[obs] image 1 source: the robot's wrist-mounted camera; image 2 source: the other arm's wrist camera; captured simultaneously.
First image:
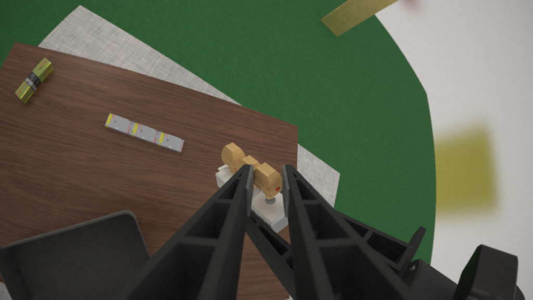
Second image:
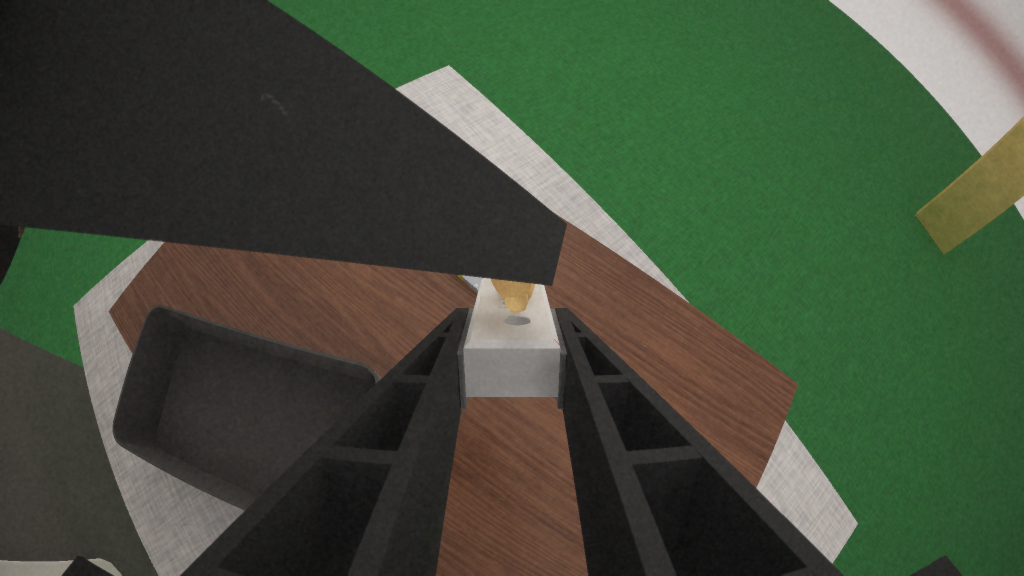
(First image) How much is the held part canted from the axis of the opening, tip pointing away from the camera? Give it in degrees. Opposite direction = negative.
+6
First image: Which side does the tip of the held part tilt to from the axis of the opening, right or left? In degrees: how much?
right, 6°
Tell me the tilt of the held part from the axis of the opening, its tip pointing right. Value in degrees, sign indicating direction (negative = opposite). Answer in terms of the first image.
+6
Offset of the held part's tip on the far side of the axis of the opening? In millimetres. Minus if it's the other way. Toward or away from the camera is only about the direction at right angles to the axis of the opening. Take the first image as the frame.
+0.4
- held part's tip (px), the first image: (270, 196)
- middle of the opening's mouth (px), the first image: (270, 199)
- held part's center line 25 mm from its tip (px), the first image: (266, 172)
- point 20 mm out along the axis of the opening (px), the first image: (270, 179)
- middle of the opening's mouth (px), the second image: (517, 320)
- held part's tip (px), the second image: (518, 309)
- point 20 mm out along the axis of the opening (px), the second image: (517, 251)
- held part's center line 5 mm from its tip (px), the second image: (515, 293)
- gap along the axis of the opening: 3.1 mm
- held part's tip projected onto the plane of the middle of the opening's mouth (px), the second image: (518, 319)
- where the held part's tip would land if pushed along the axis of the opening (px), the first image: (270, 199)
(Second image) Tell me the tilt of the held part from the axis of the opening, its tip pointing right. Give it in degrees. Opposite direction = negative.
+9
